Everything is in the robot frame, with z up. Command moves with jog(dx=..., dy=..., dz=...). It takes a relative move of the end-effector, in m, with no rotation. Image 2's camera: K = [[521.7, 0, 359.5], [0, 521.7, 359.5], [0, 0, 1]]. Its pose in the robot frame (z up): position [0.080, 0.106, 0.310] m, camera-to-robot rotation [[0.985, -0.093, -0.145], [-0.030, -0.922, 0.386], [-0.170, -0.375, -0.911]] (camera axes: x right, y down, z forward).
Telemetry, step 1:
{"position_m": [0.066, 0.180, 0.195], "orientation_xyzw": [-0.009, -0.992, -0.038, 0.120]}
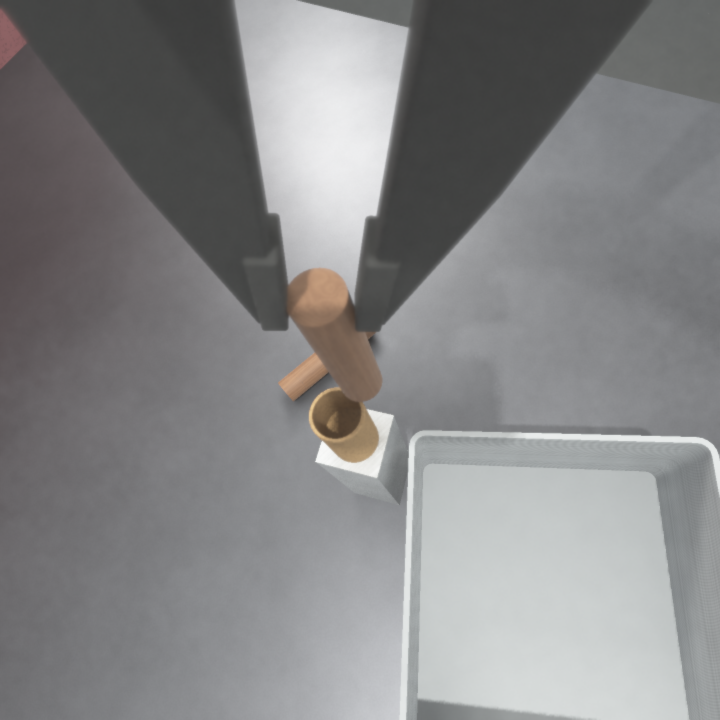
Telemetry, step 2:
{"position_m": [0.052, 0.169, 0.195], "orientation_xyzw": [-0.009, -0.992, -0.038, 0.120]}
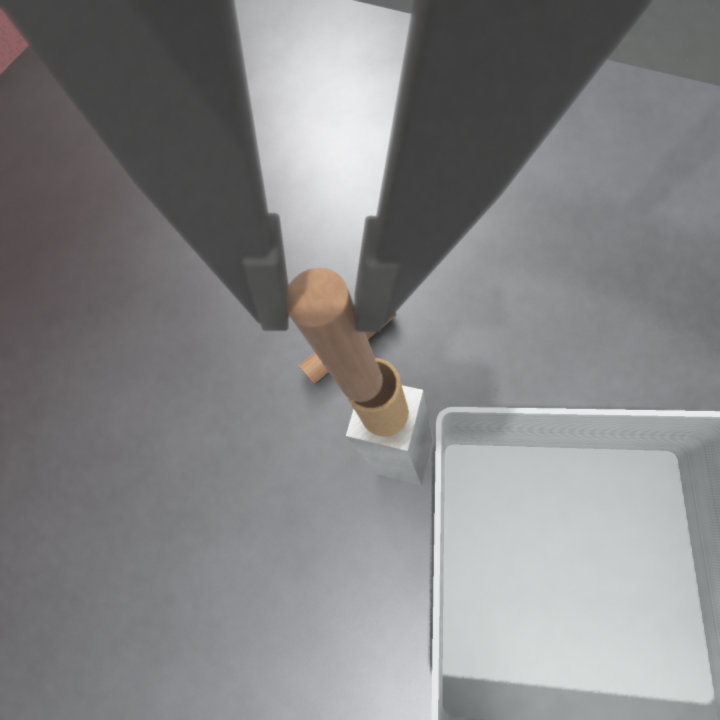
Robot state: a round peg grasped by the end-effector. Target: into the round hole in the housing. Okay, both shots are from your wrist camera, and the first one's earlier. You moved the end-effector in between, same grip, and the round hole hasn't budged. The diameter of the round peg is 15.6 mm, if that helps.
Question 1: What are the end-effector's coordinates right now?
[0.052, 0.169, 0.195]
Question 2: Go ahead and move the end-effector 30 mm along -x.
jog(dx=-0.030, dy=0.000, dz=0.000)
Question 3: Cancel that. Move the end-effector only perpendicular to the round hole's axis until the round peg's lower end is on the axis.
jog(dx=0.003, dy=0.000, dz=0.000)
